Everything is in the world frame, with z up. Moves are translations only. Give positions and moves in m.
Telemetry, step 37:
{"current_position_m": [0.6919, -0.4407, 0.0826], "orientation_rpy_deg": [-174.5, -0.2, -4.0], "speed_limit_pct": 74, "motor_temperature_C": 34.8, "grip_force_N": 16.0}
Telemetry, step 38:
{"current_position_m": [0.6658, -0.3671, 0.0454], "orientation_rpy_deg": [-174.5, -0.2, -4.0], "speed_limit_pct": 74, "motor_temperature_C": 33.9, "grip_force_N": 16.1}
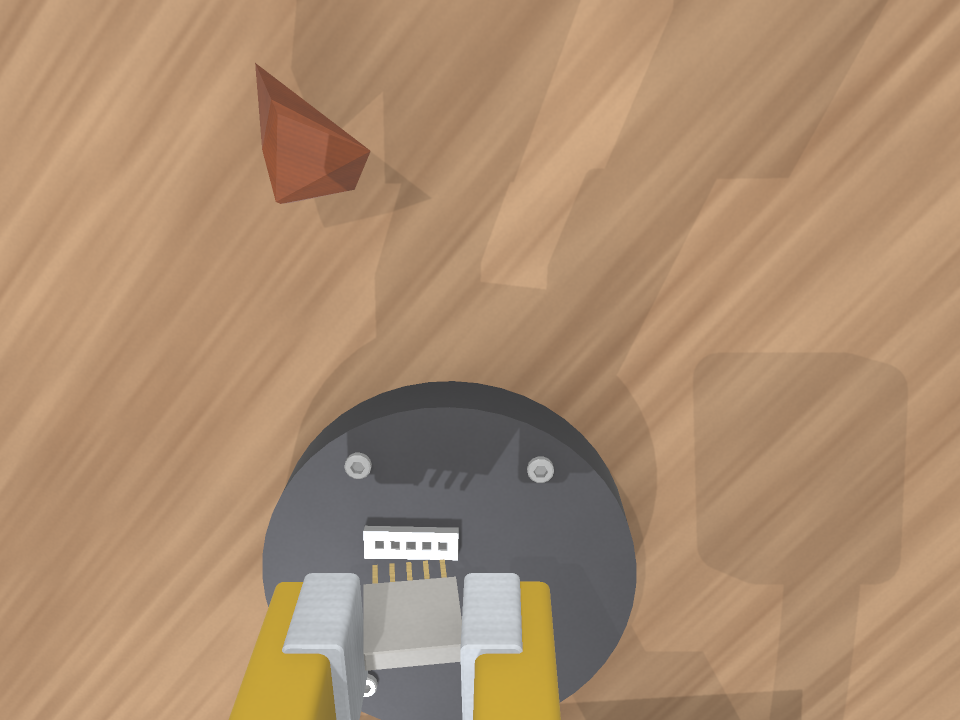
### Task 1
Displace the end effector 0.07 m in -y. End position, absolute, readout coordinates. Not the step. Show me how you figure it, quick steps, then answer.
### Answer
Now at [0.6658, -0.3671, 0.0454]
Move by [0.0000, -0.0700, 0.0000]
x: 0.6658 + 0.0000 = 0.6658
y: -0.3671 - 0.0700 = -0.4371
z: 0.0454 + 0.0000 = 0.0454
Final answer: [0.6658, -0.4371, 0.0454]

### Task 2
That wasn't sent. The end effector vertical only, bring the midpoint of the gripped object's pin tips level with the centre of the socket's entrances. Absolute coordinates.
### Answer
[0.6658, -0.3671, 0.0354]

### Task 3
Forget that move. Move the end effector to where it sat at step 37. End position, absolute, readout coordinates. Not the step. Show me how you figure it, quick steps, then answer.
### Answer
Now at [0.6658, -0.3671, 0.0454]
Move by [0.0261, -0.0736, 0.0372]
x: 0.6658 + 0.0261 = 0.6919
y: -0.3671 - 0.0736 = -0.4407
z: 0.0454 + 0.0372 = 0.0826
Final answer: [0.6919, -0.4407, 0.0826]
